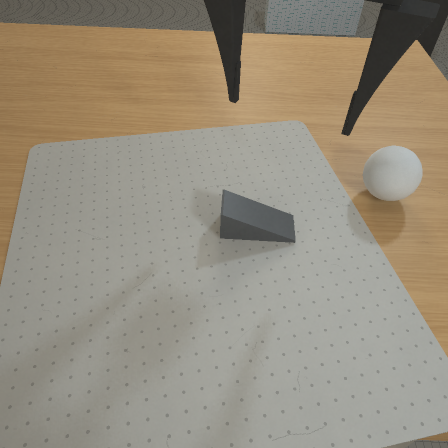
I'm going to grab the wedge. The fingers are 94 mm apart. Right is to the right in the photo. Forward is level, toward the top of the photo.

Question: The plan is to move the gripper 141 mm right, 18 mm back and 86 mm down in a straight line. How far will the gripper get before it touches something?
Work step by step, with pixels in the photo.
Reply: Path of the gripper's tip: (287, 116) to (419, 207)
Height above the table: 99 mm to 14 mm
After 157 mm, a finger hits the ball at (368, 176).
Answer: About 157 mm
